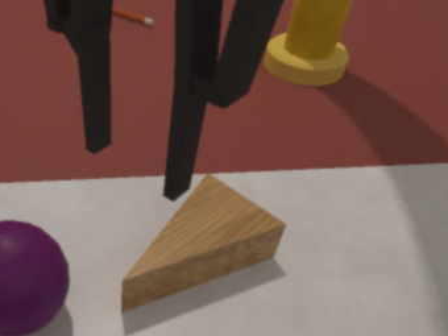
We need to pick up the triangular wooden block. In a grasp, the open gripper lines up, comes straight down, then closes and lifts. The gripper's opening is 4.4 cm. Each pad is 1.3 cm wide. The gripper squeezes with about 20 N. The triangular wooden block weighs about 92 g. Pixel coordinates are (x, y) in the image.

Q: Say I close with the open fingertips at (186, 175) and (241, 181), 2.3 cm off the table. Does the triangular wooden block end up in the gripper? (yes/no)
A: no
